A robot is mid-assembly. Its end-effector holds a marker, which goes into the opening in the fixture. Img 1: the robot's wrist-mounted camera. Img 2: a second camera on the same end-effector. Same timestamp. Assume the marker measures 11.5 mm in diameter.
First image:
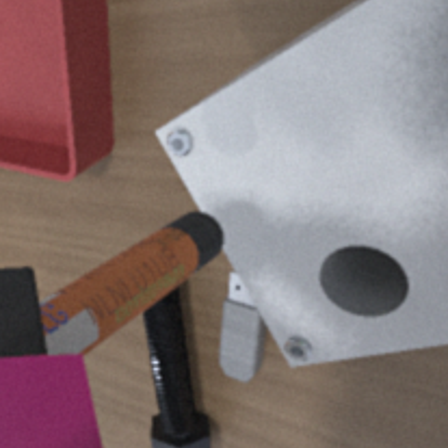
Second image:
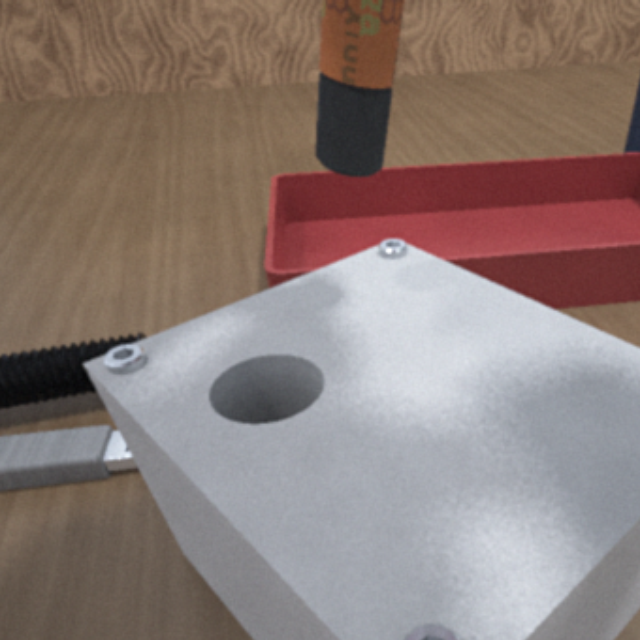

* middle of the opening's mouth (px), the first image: x=362, y=282
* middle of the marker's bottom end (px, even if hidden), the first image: x=200, y=235
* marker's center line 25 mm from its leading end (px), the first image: x=143, y=273
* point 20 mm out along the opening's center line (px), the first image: x=325, y=328
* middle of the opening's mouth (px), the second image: x=267, y=386
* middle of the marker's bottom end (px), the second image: x=348, y=165
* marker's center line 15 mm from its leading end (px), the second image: x=358, y=63
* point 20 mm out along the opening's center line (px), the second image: x=238, y=272
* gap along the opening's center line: 24.9 mm
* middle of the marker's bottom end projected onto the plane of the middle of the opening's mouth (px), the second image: x=361, y=297
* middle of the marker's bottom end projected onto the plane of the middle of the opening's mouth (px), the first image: x=253, y=188
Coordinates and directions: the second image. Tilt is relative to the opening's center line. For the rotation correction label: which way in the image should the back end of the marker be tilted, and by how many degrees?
Left, 11°
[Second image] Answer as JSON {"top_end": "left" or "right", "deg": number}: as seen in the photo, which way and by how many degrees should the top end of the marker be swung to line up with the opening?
{"top_end": "left", "deg": 11}
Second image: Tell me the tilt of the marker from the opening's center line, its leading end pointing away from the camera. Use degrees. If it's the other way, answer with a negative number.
+4
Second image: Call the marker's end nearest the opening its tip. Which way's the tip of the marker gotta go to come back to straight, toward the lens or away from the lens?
Toward
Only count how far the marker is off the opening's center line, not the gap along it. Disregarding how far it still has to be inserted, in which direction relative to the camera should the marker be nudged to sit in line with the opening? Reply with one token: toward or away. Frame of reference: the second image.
toward
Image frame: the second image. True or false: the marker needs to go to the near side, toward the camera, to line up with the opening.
True
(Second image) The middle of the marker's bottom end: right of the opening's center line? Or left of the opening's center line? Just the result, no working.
right
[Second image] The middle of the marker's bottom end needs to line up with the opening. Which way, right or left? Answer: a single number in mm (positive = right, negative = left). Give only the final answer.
-19.4
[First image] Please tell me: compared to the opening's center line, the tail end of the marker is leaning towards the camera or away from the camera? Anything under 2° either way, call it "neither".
towards
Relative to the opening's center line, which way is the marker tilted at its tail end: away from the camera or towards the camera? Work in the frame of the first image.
towards
